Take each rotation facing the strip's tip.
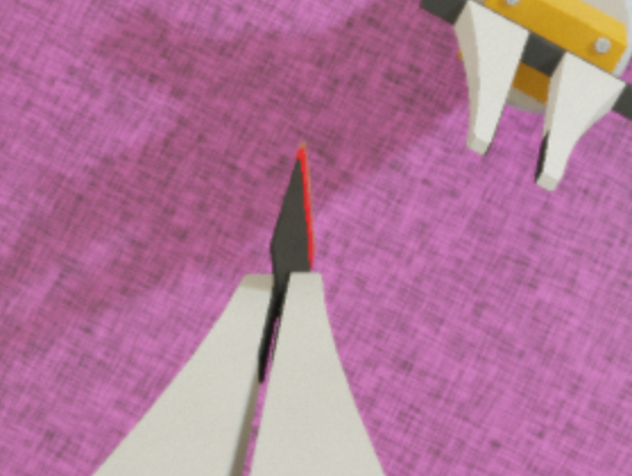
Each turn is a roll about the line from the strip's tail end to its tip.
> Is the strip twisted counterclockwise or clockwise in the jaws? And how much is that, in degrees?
Clockwise, 3 degrees

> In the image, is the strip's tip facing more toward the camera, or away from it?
Away
